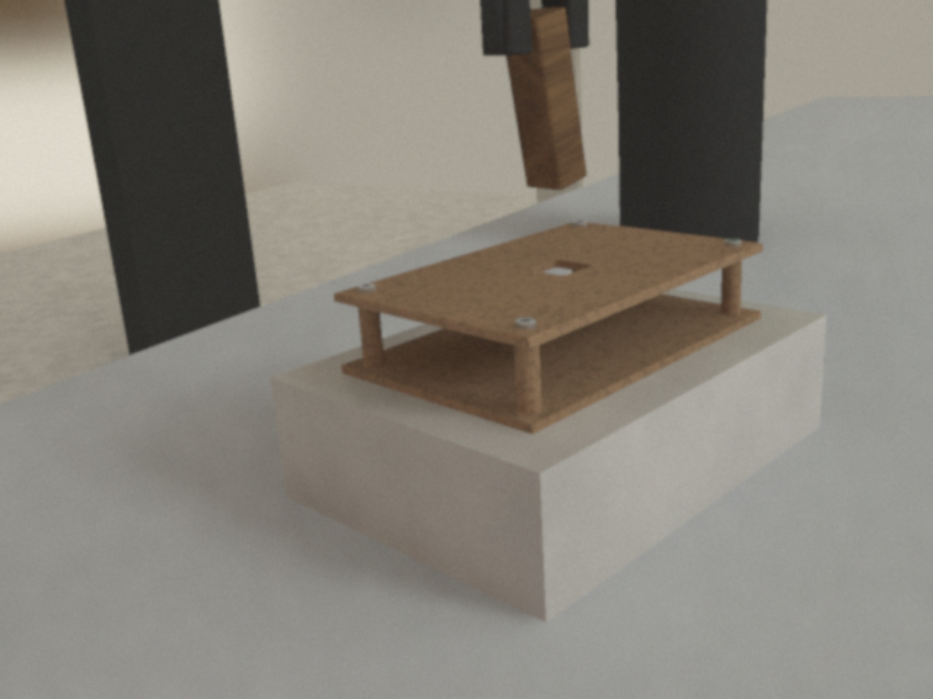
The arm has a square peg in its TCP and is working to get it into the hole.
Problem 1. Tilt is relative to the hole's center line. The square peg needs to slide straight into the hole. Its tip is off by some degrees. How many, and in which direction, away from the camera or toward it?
9 degrees, away from the camera.
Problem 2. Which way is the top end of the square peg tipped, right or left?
It's tipped left.
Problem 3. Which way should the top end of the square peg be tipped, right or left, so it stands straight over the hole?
It should be tipped right.
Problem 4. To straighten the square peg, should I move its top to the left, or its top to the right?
Top to the right
